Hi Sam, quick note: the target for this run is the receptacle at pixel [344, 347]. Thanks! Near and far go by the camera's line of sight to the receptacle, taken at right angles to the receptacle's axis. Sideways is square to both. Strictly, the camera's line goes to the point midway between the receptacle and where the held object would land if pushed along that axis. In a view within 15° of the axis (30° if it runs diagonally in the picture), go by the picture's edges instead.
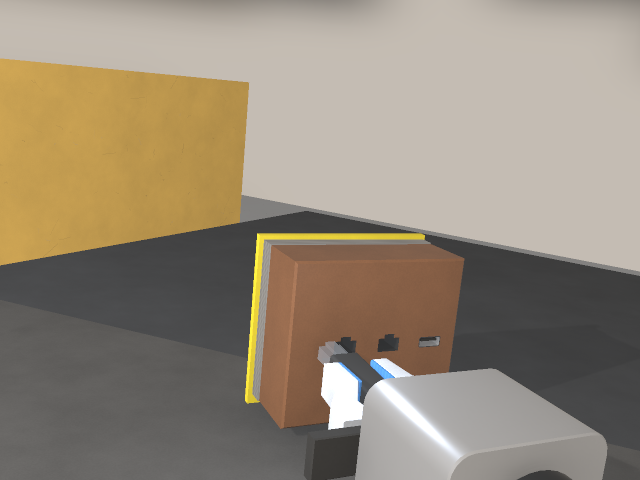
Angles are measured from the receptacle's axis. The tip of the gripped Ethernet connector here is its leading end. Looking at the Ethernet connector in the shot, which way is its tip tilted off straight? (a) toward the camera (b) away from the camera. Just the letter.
a
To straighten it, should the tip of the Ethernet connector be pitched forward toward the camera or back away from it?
The tip should be pitched back away from the camera.
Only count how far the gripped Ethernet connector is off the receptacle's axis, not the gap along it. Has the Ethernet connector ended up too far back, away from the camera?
No
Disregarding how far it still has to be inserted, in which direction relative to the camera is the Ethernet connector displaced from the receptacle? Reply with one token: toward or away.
toward
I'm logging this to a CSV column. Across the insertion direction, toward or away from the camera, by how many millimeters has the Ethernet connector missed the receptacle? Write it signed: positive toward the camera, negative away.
6.6
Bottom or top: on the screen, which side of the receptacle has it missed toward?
bottom
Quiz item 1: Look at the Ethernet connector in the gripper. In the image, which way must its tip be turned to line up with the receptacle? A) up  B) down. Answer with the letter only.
B
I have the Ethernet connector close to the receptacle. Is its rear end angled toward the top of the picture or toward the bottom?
Bottom
